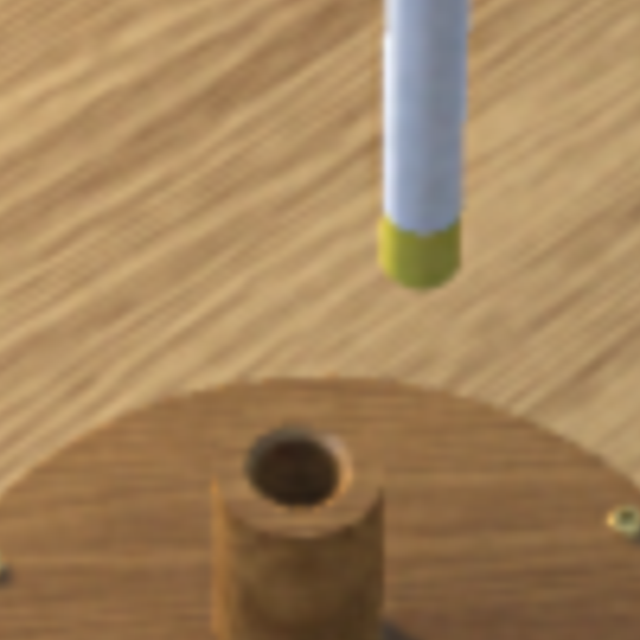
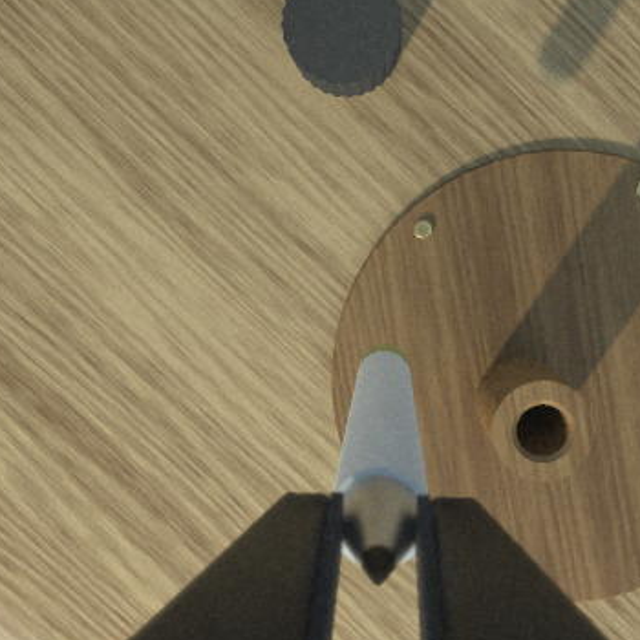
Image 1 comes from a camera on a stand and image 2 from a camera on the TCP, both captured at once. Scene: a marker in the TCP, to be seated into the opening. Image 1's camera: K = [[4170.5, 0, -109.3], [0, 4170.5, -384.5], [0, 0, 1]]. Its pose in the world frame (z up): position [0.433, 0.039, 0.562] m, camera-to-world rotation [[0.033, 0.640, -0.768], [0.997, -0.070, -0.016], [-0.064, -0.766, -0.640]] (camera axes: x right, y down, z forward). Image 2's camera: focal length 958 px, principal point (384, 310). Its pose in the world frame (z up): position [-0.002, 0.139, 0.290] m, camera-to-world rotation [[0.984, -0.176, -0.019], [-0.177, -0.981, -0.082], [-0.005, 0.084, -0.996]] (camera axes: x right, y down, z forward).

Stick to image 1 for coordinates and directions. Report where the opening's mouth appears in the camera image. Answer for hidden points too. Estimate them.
(298, 467)
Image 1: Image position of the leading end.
(420, 264)
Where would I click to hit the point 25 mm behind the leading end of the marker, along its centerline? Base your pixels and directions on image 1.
(423, 158)
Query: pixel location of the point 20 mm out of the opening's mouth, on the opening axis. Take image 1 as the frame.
(298, 383)
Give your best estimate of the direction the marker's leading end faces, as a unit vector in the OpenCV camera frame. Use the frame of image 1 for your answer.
[0.06, 0.77, 0.64]
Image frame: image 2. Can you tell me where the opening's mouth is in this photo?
(543, 431)
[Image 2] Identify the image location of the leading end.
(384, 367)
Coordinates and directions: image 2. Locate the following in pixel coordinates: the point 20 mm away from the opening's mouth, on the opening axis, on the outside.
(557, 449)
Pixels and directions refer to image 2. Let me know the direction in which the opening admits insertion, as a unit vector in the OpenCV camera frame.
[0.00, -0.08, 1.00]
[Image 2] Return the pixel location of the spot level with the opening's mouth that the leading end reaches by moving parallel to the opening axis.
(384, 366)
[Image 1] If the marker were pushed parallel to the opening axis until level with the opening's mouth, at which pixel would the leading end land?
(420, 272)
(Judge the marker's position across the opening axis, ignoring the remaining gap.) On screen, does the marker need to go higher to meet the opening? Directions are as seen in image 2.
No
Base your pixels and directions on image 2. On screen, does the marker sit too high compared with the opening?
Yes
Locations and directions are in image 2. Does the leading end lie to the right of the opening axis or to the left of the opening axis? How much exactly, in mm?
40.8 mm left
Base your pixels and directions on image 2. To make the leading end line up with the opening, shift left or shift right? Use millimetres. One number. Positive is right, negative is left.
40.8
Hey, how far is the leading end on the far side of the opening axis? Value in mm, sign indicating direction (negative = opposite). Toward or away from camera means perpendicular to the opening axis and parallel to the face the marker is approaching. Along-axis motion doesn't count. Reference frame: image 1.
39.9
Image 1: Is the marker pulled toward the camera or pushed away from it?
pushed
